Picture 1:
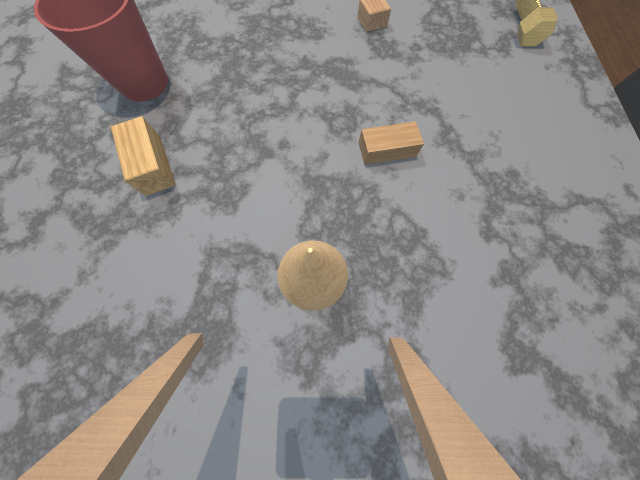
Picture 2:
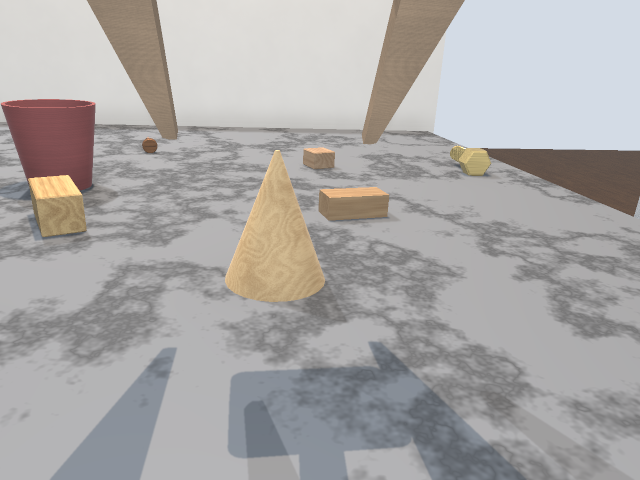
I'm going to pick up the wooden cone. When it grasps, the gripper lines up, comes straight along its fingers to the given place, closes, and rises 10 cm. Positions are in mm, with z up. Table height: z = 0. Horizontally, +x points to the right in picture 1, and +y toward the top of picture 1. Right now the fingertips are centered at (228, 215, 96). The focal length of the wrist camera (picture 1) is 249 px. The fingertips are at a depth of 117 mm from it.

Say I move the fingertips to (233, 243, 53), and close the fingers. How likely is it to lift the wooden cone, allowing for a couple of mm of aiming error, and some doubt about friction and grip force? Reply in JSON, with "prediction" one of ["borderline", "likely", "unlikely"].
{"prediction": "unlikely"}

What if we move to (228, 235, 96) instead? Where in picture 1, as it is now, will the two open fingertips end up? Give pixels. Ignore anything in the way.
(208, 295) and (385, 299)
